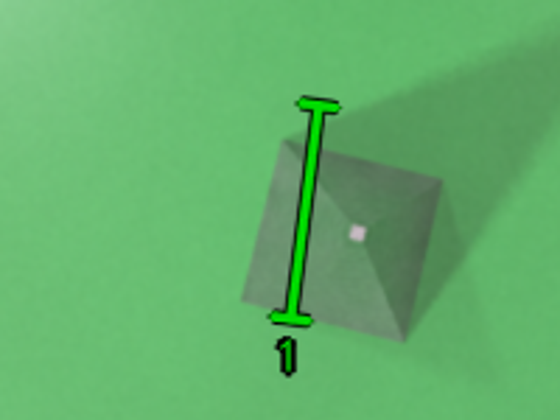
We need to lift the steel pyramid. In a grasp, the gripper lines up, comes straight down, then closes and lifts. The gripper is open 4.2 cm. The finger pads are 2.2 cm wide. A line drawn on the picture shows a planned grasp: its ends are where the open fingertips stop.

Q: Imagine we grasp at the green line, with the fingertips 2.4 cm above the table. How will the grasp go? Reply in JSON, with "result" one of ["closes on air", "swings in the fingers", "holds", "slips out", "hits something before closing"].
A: {"result": "holds"}
